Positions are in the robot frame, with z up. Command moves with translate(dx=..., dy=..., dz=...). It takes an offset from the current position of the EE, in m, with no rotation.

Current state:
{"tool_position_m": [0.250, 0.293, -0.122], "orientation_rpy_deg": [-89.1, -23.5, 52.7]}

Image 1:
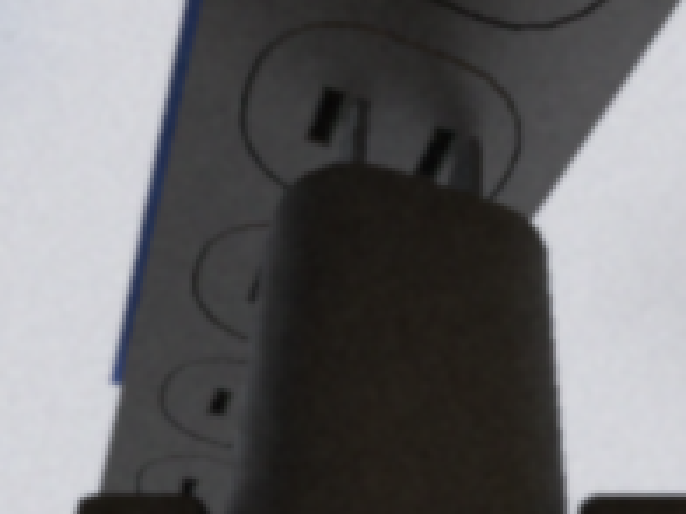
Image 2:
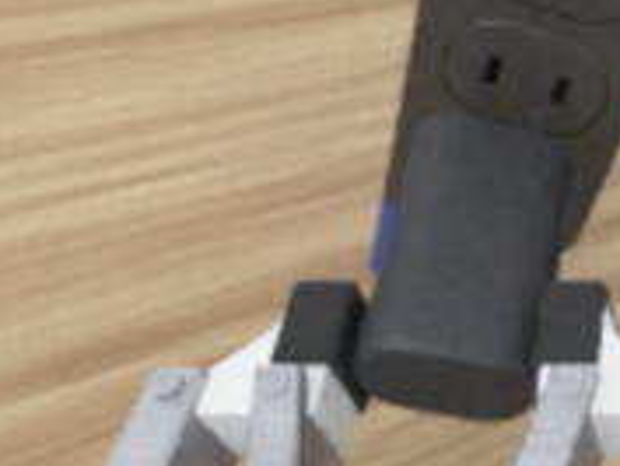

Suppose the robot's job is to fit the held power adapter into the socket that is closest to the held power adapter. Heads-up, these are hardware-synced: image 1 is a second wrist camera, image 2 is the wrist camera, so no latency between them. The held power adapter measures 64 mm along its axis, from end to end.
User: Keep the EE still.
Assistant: translate(dx=0.000, dy=0.000, dz=0.000)
